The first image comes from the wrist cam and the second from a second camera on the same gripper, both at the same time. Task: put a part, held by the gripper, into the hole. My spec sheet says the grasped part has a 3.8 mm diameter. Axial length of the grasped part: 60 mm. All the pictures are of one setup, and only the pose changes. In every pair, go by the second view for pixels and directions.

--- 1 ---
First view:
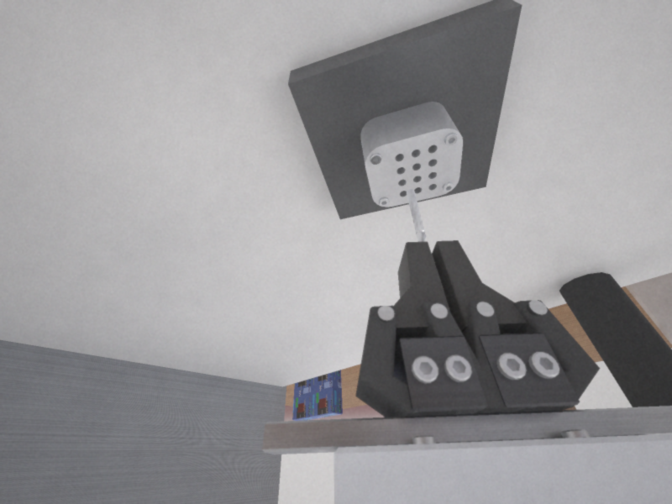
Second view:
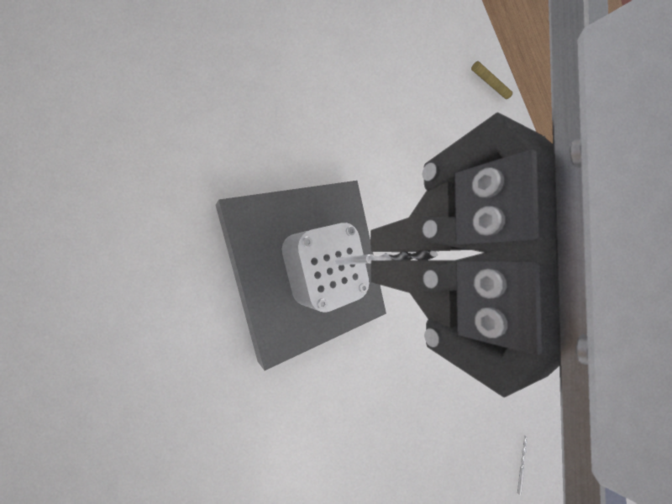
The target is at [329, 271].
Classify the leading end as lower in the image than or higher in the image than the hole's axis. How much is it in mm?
5.3 mm higher
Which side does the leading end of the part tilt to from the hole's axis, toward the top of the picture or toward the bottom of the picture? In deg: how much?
2.2° down
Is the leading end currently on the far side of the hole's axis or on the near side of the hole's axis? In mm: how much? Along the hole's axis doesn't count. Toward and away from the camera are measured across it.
0.4 mm to the near side
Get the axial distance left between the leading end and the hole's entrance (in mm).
9.1

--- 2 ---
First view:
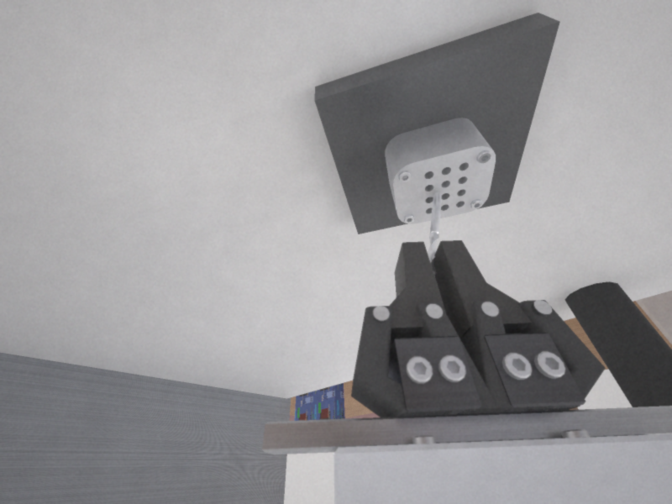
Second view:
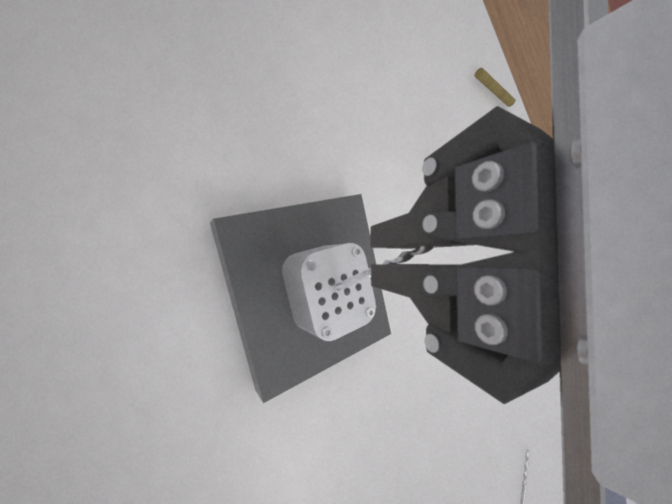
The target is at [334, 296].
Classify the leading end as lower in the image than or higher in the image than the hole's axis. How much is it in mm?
4.6 mm higher
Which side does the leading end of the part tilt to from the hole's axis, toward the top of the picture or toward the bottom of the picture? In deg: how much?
17.5° down
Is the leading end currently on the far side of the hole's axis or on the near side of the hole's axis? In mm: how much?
0.6 mm to the far side
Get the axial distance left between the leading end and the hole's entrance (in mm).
0.6
